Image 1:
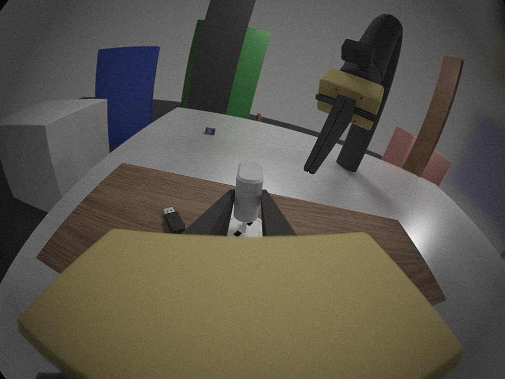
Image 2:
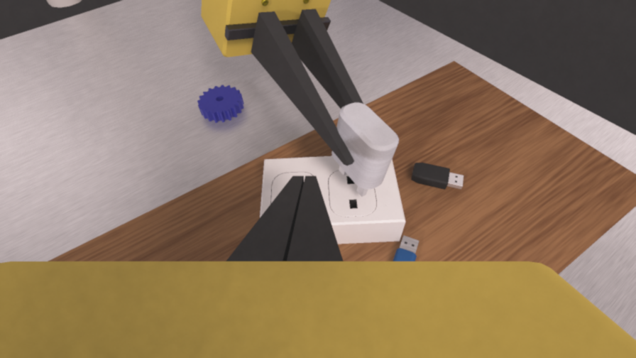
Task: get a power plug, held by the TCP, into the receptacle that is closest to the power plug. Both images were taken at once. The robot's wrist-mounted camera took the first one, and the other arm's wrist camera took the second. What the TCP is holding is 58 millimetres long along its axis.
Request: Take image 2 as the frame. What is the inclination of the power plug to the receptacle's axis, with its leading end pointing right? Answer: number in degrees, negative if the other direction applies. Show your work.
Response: Leading end at (352, 182)
50 mm back along its center line: (366, 133)
If it were straight, that would be at (355, 133)
The difference has a component of 10.9 px right
At about 1.63 px/mm, that's 10.9 / 1.63 = 6.7 mm
Its top leans asin(6.7 / 50) = 8° that way, so its leading end points left
So: -8
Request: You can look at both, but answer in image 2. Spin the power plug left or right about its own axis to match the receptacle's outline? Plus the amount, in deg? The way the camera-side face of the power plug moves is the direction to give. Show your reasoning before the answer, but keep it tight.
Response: Across its leading end, its midline runs from (340, 169) to (363, 196)
Matched to the receptacle, that would run from (350, 167) to (353, 198)
So it's rolled about 31° right
So: left, 31 degrees
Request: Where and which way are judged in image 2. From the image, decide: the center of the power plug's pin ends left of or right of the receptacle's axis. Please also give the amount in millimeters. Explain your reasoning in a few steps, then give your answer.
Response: Leading end at (352, 182), receptacle at (351, 191)
Gap along the axis ≈ 8.3 mm
Pushed straight in, it lands at (351, 189)
Its miss has a component of 0.5 px left
Scale that way ≈ 1.34 px/mm
Offset = 0.5 / 1.34 = 0.4 mm
So: left, 0.4 mm
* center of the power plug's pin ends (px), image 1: (244, 223)
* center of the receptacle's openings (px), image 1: (243, 228)
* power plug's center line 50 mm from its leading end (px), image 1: (249, 178)
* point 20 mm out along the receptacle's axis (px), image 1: (247, 213)
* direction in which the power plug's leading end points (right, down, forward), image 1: [-0.12, 0.86, 0.49]
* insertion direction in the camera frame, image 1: [-0.24, 0.81, 0.53]
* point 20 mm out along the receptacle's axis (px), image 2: (353, 175)
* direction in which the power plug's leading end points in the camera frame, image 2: [-0.10, 0.62, 0.78]
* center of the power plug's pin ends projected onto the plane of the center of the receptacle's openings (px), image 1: (242, 229)
